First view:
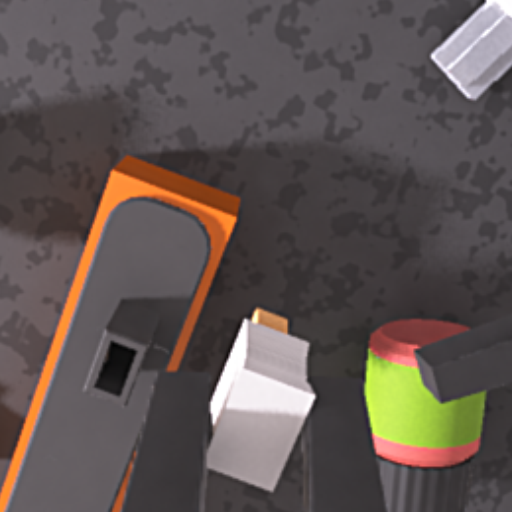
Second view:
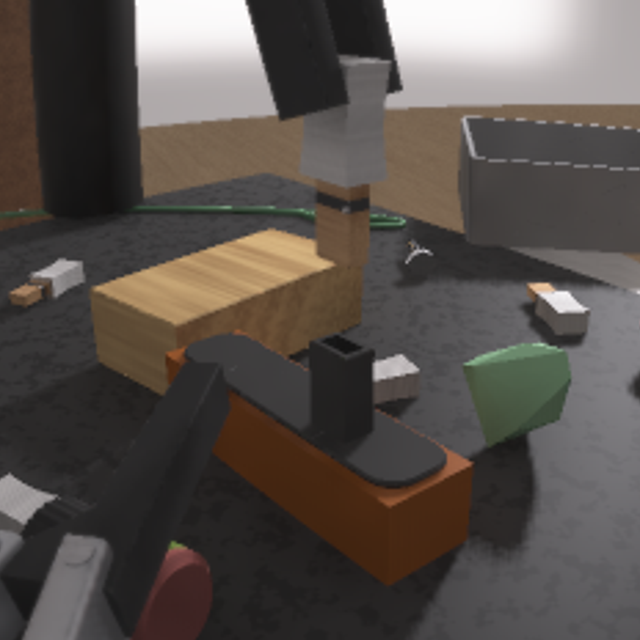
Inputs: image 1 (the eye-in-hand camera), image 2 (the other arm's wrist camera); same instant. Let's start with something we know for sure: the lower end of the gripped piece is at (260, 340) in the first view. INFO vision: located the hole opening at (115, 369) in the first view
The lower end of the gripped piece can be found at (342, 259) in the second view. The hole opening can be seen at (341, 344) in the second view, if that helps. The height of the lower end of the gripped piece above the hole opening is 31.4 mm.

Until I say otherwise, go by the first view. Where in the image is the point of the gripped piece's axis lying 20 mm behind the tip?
(259, 385)
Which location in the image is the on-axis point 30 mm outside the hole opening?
(88, 429)
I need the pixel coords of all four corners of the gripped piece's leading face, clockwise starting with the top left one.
(257, 308), (285, 319), (263, 371), (235, 361)
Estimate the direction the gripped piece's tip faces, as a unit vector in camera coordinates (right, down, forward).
[0.10, -0.33, 0.94]
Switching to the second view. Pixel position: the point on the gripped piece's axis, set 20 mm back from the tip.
(342, 151)
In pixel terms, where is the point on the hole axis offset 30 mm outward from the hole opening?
(342, 218)
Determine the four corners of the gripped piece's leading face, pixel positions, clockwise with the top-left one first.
(317, 256), (336, 251), (367, 263), (347, 269)
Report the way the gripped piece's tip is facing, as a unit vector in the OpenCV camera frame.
[-0.05, 0.89, 0.46]
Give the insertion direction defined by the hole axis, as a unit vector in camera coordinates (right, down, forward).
[-0.05, 0.89, 0.45]
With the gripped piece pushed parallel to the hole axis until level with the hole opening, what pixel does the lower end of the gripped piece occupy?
(341, 411)
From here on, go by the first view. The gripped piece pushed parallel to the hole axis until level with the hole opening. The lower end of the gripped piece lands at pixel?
(263, 288)
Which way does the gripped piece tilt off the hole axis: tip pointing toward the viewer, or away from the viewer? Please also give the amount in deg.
0 deg
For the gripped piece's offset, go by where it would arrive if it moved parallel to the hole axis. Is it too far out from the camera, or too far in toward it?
Too far in toward the camera, 22 mm.
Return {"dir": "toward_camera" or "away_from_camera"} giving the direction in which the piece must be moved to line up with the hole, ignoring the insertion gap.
{"dir": "away_from_camera"}
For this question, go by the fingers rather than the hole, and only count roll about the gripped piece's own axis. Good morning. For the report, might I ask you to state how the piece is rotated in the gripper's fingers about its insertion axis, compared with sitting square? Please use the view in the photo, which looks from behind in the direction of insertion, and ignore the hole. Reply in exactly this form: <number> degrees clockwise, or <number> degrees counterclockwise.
20 degrees clockwise
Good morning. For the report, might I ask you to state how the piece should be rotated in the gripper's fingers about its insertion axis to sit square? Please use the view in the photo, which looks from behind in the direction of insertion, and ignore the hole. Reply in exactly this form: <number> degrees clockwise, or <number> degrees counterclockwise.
20 degrees counterclockwise
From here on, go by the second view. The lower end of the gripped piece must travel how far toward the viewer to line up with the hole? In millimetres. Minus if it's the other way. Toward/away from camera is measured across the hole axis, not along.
-31
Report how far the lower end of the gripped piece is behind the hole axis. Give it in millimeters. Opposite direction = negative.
-31
